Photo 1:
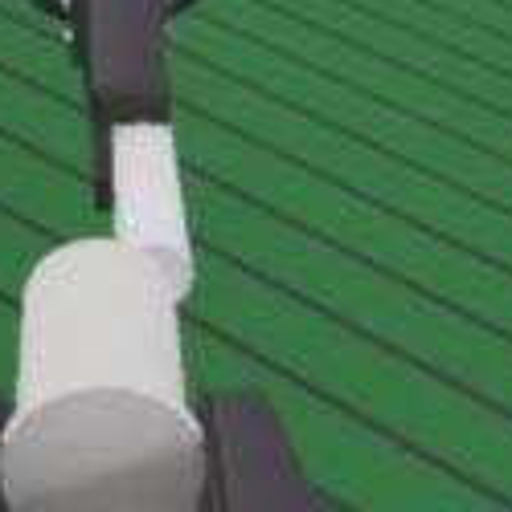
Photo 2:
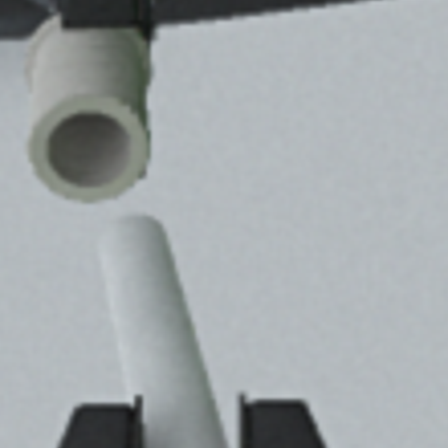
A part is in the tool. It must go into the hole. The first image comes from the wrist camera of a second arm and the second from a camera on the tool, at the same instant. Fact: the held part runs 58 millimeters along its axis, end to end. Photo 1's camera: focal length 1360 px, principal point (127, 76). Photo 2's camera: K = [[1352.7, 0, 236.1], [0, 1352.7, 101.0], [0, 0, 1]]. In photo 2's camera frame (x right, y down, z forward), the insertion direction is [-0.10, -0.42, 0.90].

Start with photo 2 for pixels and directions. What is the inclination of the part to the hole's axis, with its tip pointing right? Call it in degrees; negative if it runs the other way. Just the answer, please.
-5
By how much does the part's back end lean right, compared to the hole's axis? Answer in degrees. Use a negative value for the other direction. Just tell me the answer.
5
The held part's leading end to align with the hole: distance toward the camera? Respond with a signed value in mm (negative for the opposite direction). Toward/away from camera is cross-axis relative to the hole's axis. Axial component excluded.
8
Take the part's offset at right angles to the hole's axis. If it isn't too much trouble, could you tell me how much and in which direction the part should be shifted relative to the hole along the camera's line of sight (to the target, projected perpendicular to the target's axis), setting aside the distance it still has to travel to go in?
8 mm toward the camera
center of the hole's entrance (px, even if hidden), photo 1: (99, 301)
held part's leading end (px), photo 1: (155, 276)
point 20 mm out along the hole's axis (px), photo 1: (97, 220)
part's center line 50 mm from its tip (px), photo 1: (142, 141)
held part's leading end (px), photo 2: (133, 243)
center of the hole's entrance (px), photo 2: (89, 150)
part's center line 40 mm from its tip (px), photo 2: (176, 420)
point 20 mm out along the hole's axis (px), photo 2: (89, 216)
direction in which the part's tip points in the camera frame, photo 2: [-0.19, -0.41, 0.89]
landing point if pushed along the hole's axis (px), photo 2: (130, 194)
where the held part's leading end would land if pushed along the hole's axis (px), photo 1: (161, 338)
